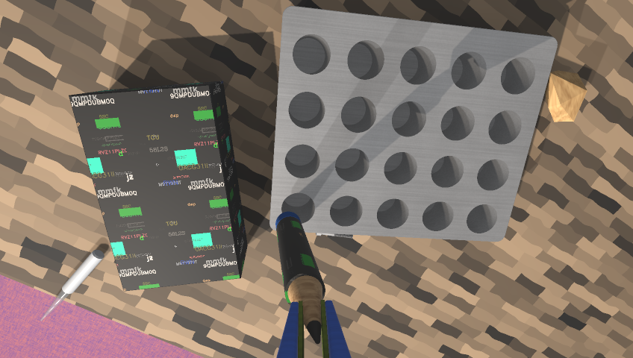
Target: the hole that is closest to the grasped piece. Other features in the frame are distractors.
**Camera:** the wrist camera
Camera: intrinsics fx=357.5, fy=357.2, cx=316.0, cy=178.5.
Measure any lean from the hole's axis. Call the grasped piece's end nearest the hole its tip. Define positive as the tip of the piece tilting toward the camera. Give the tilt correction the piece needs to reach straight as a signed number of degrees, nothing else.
7
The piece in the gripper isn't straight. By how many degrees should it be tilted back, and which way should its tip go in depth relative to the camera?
7°, tip toward the camera
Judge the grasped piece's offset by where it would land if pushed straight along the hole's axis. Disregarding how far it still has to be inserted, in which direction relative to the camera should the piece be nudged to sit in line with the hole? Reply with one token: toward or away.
toward
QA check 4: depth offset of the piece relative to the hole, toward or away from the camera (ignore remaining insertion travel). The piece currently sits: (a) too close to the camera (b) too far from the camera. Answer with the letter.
b
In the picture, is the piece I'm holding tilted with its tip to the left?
Yes
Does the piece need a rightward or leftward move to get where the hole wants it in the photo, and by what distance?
Rightward, 7.1 mm
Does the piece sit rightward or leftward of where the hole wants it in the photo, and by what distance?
Leftward, 7.1 mm
